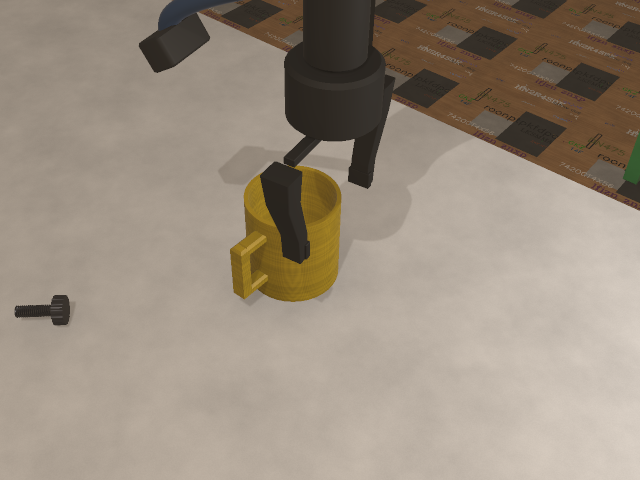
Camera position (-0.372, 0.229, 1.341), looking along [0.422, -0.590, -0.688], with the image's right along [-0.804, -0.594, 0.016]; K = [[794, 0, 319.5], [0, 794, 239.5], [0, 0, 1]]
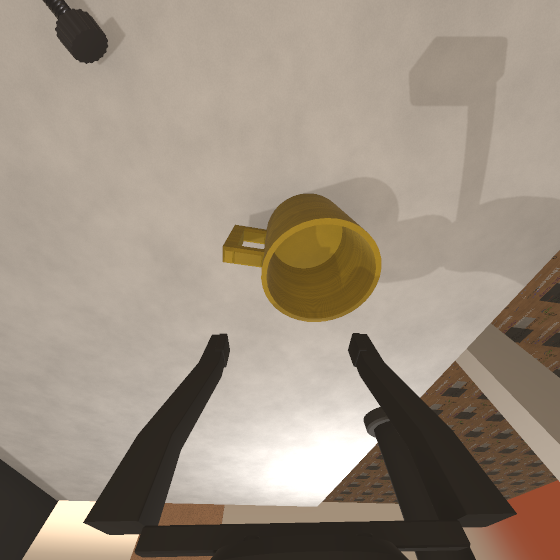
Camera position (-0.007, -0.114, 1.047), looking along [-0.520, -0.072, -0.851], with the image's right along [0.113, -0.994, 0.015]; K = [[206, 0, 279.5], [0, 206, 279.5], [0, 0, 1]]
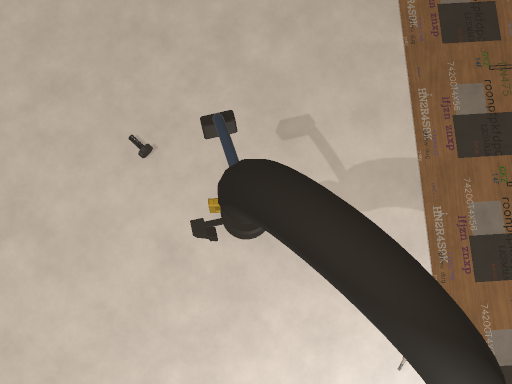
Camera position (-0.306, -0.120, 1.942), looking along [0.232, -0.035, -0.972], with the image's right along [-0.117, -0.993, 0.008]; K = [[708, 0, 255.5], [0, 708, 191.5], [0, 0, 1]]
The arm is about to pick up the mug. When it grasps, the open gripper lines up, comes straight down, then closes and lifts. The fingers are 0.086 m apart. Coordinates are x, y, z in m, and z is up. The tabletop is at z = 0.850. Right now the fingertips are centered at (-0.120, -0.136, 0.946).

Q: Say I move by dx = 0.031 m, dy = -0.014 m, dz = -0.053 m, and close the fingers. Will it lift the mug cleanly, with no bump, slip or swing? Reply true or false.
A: true

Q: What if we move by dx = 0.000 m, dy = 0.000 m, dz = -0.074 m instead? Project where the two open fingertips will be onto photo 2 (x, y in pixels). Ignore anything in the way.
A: (243, 285) and (327, 285)

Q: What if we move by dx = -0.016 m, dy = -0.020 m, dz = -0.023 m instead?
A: (258, 334) and (359, 334)

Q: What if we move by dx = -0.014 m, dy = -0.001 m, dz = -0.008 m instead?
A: (233, 345) and (343, 345)
